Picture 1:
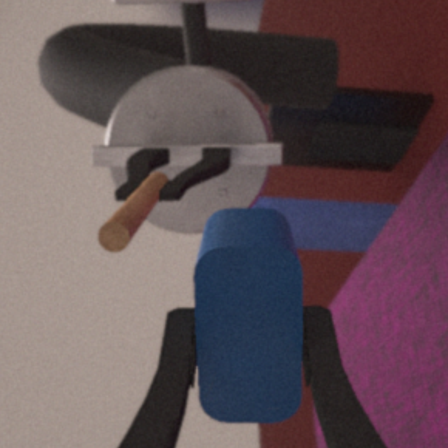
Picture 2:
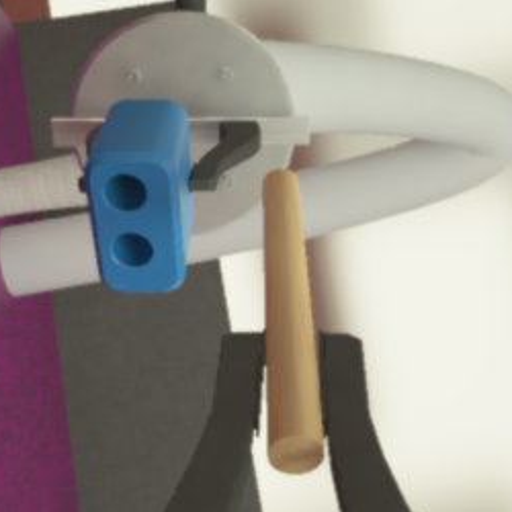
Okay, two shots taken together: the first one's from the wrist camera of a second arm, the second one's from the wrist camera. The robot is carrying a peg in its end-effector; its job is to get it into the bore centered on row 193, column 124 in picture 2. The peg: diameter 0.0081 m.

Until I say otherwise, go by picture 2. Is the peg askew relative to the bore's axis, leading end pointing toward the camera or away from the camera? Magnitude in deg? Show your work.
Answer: Leading end at (280, 184)
50 mm back along its center line: (288, 332)
If it were straight, that would be at (288, 329)
The difference has a component of 3.6 px away from the camera
At about 4.73 px/mm, that's 3.6 / 4.73 = 0.8 mm
Its tail end leans asin(0.8 / 50) = 1° that way, so its leading end points toward the camera
Answer: 1° toward
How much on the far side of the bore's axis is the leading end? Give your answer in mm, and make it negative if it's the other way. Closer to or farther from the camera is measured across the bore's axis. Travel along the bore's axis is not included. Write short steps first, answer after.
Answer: Picture 2: leading end at (280, 184), bore at (124, 193)
Picture 1: leading end at (113, 237), bore at (253, 243)
Let g be the gap along the axis, d the offset away from picture 2's camera, and s the offset to the right in picture 2
s ≈ 34.1 mm
In picture 2 it looks -12.0 mm out along the axis: 0.51 g + 0.84 d - 0.17 s = -12.0
In picture 1 it looks 3.1 mm out along the axis: 0.3 g - 0.94 d - 0.12 s = 3.1
Solving: g = 0.3 mm, d = -7.6 mm
Answer: -7.6
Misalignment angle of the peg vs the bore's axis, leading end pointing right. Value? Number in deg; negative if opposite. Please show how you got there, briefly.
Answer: Leading end at (280, 184)
50 mm back along its center line: (288, 332)
If it were straight, that would be at (288, 329)
The difference has a component of 0.9 px right
At about 5.97 px/mm, that's 0.9 / 5.97 = 0.2 mm
Its tail end leans asin(0.2 / 50) = 0° that way
Answer: 0
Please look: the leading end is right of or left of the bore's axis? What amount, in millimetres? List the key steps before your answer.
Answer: Leading end at (280, 184), bore at (124, 193)
Gap along the axis ≈ 0.2 mm
Pushed straight in, it lands at (280, 183)
Its miss has a component of 153.1 px right
Scale that way ≈ 4.49 px/mm
Offset = 153.1 / 4.49 = 34.1 mm
Answer: 34.1 mm right
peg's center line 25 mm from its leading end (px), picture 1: (132, 213)
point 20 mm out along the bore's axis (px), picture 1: (251, 221)
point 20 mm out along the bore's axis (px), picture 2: (109, 242)
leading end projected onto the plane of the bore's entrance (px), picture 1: (113, 237)
